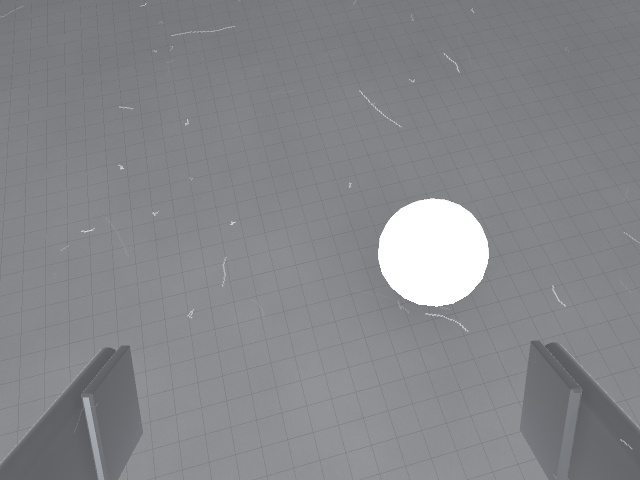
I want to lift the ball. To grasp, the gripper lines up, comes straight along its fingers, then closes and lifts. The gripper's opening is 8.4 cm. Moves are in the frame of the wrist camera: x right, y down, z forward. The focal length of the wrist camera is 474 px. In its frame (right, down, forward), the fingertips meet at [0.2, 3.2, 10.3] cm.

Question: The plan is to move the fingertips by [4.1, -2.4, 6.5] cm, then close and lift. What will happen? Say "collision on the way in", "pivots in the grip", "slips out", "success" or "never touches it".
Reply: slips out
